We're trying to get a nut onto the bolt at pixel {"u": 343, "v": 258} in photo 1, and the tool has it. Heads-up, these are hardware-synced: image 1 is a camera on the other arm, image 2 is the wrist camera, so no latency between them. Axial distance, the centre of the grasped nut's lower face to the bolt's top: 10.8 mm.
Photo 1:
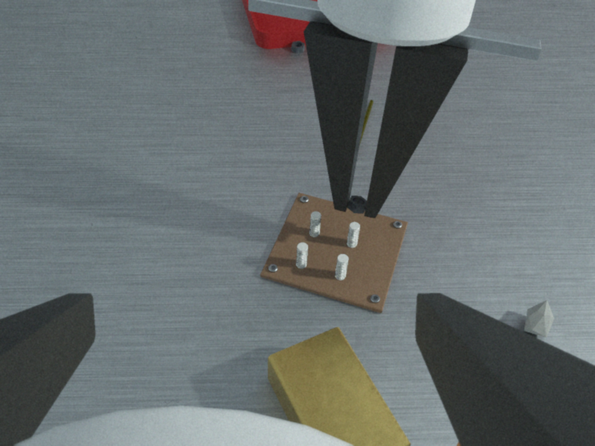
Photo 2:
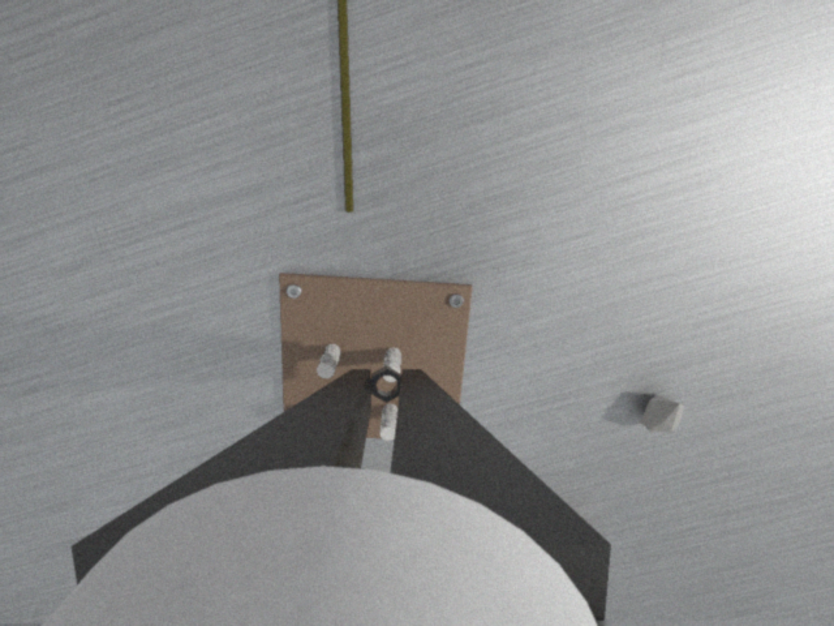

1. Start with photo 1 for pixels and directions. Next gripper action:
Tilt the nut's back end 9 degrees to the left and 13 degrees toward the viewer, pivoting on its leading end. Shift the nut 2.7 mm to the left and 27.1 mm toward the viewer. Then guide it straight on.
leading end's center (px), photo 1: x=356, y=208
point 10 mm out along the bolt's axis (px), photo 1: x=344, y=246
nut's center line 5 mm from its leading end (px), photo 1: x=358, y=201
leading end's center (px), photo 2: x=385, y=381
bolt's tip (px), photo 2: x=388, y=433
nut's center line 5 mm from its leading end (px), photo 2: x=387, y=386
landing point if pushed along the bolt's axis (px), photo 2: x=387, y=366
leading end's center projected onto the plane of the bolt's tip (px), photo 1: x=353, y=221
